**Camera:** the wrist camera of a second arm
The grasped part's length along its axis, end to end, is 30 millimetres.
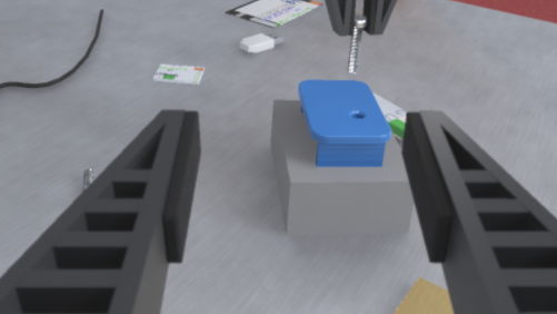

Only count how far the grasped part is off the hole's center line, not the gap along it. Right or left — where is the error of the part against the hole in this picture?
Left
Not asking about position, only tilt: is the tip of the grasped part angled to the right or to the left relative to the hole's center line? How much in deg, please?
Left, 1°
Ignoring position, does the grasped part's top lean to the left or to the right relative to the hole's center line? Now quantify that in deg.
Right, 1°
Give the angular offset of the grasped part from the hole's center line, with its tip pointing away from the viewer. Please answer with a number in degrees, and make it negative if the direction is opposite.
9
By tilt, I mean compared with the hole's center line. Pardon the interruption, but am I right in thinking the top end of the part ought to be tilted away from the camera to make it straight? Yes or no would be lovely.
Yes
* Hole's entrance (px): (357, 114)
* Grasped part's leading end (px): (351, 70)
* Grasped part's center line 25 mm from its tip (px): (357, 26)
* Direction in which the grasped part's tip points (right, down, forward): [-0.06, 0.84, 0.54]
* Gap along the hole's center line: 23.5 mm
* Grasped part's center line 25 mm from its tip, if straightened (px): (357, 22)
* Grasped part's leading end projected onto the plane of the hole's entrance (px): (346, 113)
